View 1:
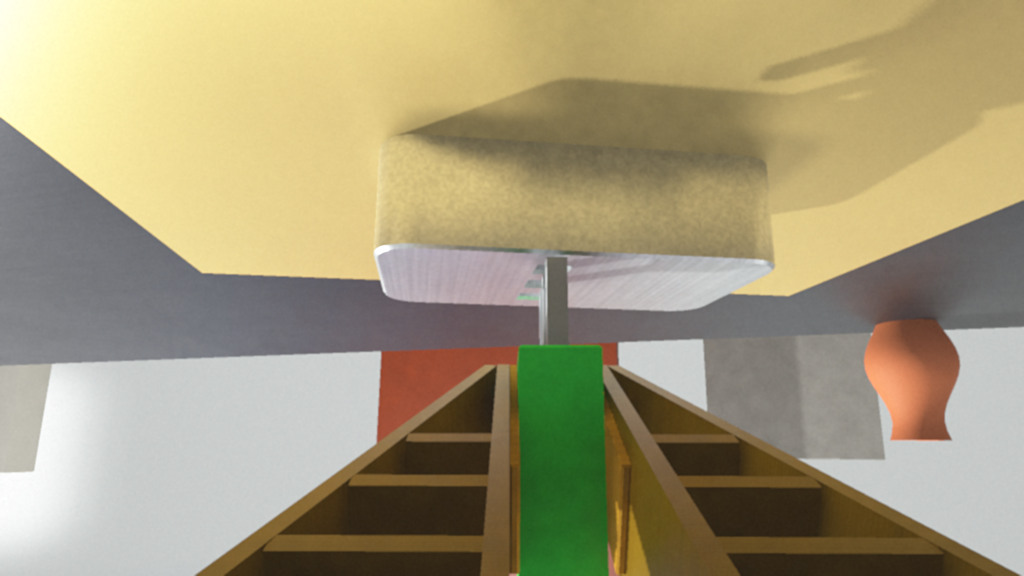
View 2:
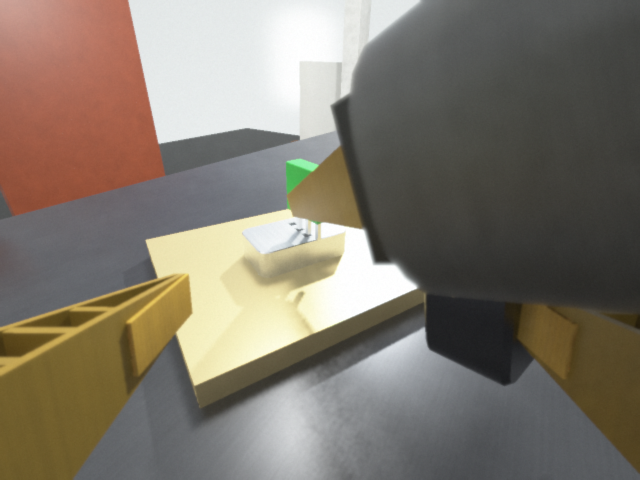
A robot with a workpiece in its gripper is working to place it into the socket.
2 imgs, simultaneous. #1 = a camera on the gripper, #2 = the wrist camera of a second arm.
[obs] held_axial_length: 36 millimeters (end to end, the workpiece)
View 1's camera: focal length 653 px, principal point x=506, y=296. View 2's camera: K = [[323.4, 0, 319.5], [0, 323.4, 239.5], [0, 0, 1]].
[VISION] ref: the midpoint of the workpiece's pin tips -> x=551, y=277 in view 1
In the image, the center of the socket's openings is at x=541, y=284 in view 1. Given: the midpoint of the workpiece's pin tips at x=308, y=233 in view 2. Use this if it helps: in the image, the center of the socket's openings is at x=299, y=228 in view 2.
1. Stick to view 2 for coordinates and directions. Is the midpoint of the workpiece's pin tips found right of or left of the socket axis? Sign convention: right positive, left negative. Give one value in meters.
0.005
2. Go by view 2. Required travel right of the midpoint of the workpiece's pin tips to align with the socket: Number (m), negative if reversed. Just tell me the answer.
-0.005
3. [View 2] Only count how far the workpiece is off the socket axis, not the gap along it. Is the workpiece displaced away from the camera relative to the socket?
No
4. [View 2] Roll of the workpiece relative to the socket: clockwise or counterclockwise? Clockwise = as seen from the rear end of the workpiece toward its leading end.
counterclockwise
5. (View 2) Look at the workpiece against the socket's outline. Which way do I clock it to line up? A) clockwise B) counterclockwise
A
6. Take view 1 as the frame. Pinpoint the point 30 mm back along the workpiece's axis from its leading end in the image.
x=554, y=519
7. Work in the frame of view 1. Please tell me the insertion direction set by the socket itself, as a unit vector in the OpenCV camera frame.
[0.01, -0.97, 0.22]
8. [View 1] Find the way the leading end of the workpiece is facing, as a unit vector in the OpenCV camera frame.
[0.00, -0.97, 0.22]
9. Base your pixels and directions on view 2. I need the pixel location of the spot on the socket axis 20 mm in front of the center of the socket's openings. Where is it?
x=299, y=194
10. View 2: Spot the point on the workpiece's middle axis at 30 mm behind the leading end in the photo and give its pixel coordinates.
x=308, y=178
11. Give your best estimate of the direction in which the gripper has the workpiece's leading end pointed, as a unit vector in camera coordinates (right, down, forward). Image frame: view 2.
[-0.01, 0.88, 0.47]
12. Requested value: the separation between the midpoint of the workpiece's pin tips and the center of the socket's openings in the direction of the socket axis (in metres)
0.001 m
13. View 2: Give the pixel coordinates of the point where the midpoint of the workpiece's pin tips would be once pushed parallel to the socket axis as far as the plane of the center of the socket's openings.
x=308, y=235
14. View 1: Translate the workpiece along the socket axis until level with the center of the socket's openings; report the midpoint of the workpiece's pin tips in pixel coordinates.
x=551, y=267
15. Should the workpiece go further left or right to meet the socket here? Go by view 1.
left
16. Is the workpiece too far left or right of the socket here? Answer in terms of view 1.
right
